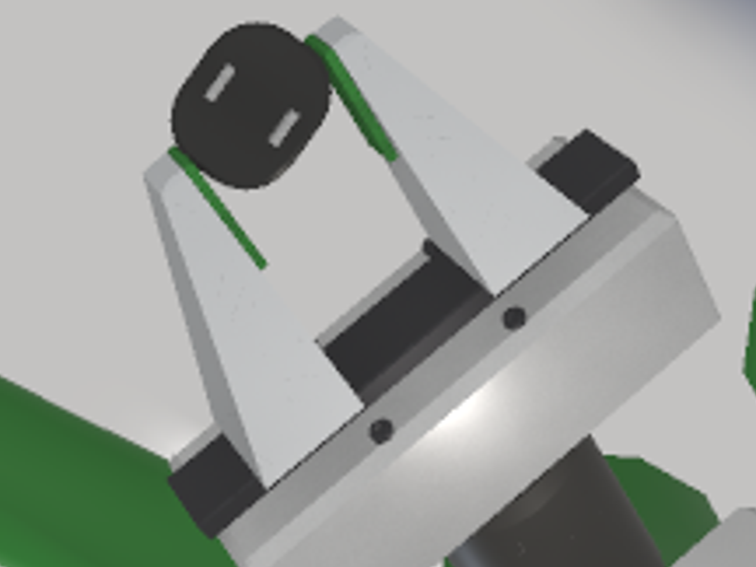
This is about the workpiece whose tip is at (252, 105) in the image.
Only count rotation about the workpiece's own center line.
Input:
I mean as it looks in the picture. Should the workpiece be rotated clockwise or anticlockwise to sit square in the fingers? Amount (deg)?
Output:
15° clockwise
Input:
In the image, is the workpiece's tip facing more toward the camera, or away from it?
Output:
toward
